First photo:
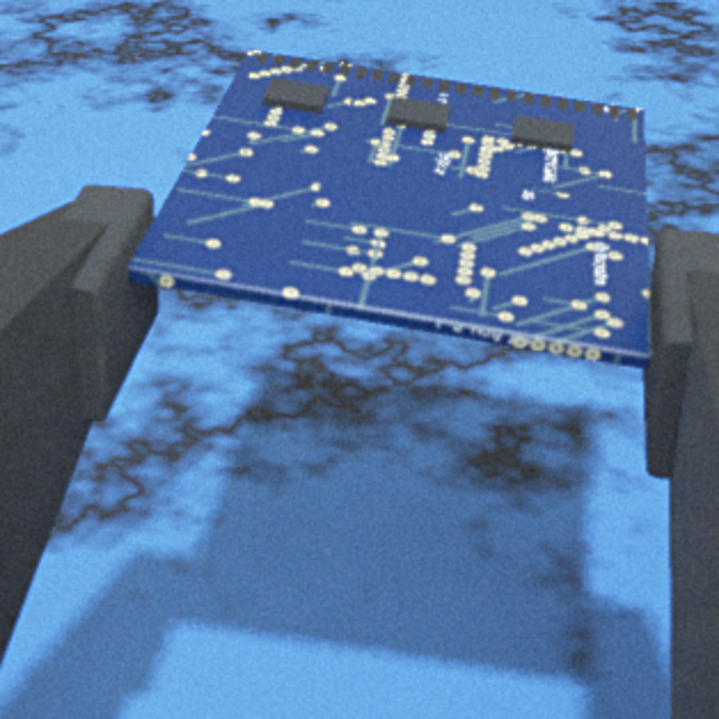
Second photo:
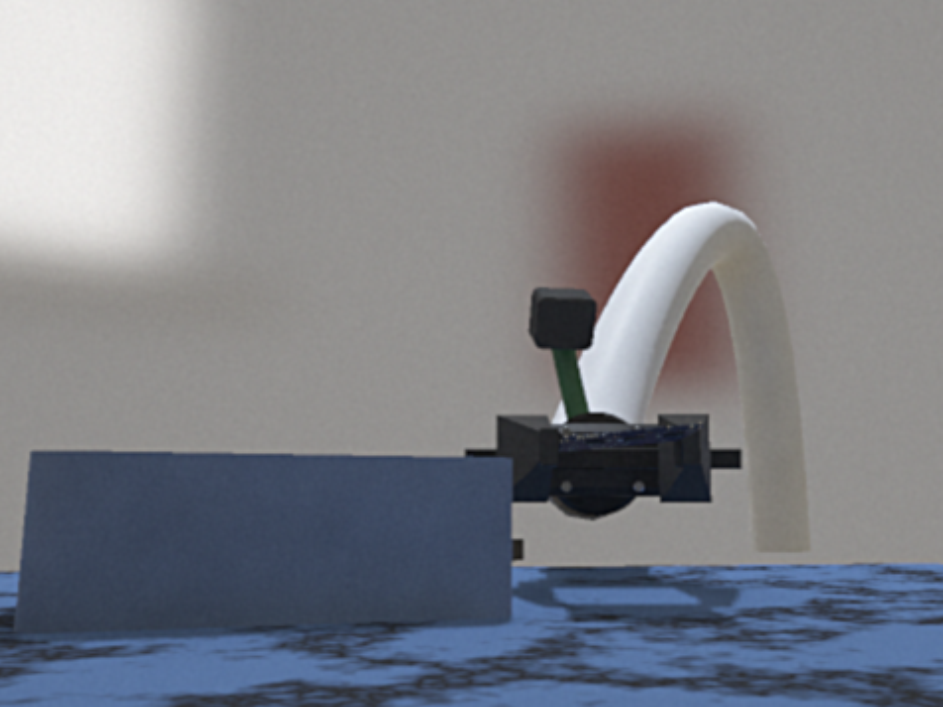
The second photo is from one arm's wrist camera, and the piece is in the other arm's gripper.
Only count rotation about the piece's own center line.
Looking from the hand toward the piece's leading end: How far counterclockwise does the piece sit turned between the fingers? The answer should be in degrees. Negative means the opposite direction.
-5
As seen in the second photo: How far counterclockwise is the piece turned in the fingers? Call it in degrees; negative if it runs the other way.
5
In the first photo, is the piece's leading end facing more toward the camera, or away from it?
away
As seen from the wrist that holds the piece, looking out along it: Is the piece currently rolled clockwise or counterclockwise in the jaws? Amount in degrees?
clockwise, 5°
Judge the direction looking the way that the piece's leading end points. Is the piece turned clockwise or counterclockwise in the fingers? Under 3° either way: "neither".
clockwise
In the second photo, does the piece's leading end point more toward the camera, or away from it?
toward
